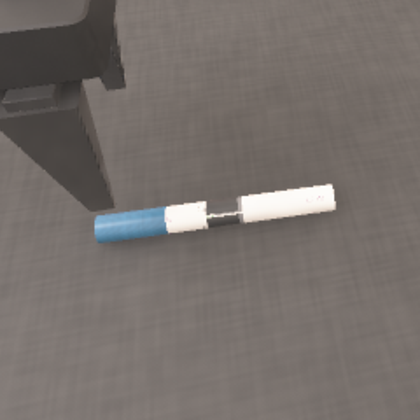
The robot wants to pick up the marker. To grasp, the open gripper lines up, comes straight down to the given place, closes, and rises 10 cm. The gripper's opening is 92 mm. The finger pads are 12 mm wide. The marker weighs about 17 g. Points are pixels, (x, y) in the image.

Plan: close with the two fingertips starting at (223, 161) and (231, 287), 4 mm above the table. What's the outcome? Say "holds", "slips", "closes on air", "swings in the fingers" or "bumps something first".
holds
